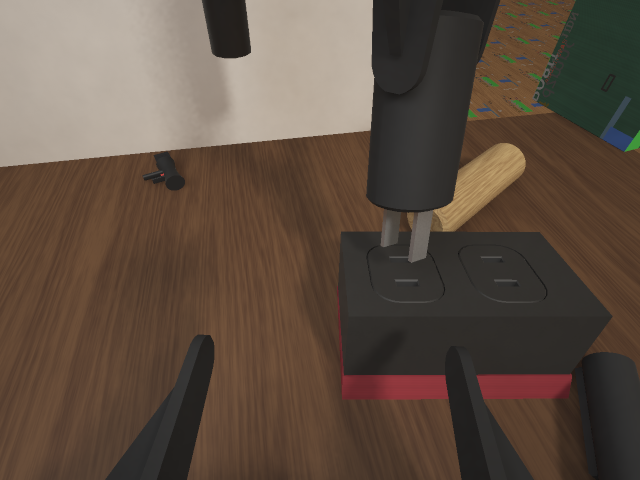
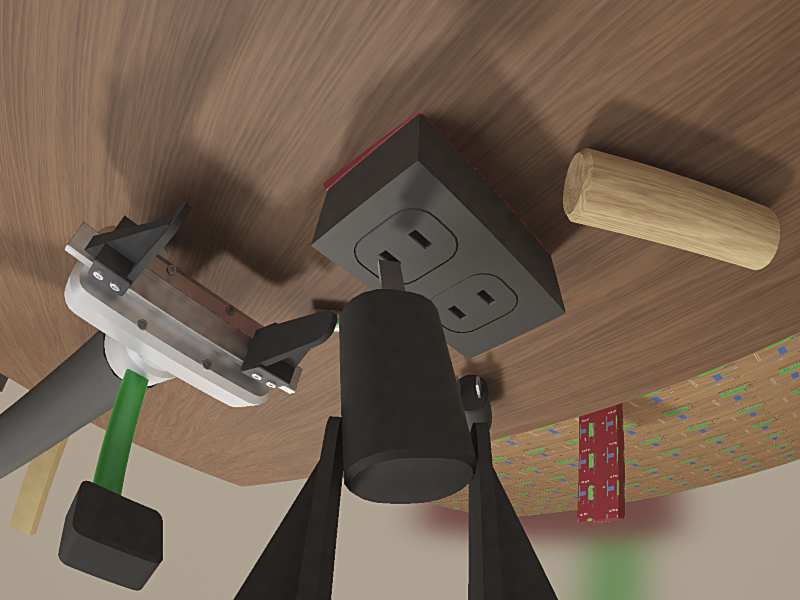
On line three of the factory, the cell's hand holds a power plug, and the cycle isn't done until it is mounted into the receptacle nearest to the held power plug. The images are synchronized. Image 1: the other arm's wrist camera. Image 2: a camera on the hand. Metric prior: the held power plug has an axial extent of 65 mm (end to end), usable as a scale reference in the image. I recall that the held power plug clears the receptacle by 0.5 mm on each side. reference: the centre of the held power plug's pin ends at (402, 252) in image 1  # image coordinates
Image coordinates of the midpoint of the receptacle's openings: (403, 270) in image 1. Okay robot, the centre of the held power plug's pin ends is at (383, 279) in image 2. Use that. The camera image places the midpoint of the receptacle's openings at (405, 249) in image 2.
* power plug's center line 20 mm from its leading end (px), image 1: (409, 192)
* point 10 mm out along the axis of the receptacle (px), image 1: (408, 248)
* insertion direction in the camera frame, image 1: [-0.01, 0.80, 0.60]
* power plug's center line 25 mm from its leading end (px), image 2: (391, 339)
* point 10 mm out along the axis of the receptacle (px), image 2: (404, 272)
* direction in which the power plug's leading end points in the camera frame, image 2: [-0.11, -0.64, 0.76]
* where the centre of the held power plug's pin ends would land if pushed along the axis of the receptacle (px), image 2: (386, 251)
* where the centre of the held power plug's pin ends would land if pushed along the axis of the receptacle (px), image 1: (397, 280)
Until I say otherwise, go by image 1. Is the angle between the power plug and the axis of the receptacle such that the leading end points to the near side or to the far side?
near side
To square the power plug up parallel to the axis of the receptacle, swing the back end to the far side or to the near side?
near side
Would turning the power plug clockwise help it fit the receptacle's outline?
Yes.
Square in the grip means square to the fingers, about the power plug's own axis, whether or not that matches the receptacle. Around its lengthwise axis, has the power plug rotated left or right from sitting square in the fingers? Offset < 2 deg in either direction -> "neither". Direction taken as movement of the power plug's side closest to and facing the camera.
left
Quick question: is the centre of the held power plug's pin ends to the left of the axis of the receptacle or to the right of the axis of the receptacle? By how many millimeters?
1.6 mm left
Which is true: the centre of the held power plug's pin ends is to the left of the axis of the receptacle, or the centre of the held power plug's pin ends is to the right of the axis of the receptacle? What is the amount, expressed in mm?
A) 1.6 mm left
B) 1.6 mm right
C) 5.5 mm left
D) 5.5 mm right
A
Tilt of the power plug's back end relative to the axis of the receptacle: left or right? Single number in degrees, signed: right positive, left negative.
-3
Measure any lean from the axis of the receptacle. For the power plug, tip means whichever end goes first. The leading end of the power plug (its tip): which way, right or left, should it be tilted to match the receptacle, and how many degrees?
Left, 3°
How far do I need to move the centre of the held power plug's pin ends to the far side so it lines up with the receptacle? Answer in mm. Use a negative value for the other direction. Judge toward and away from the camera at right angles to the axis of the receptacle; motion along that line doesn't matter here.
5.8
